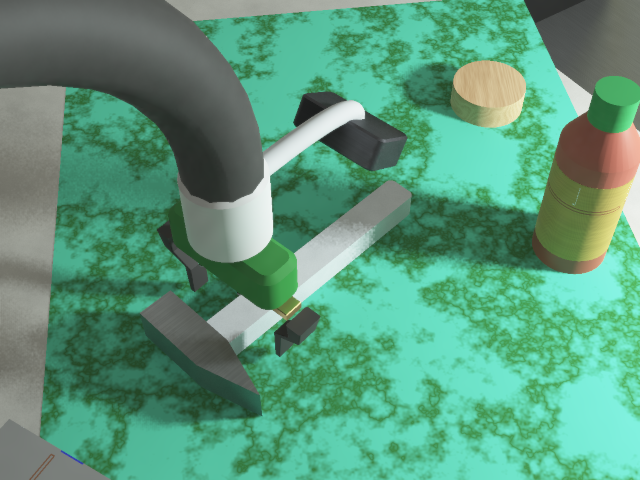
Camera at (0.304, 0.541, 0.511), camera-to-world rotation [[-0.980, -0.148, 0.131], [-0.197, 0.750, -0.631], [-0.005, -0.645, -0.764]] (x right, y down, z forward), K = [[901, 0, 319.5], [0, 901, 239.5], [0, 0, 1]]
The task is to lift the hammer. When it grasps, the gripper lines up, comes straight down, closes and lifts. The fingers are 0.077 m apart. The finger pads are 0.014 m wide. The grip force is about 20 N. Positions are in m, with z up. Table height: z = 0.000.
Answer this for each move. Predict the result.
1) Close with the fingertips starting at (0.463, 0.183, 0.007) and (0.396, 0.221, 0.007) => It's held firmly, and lifts cleanly.
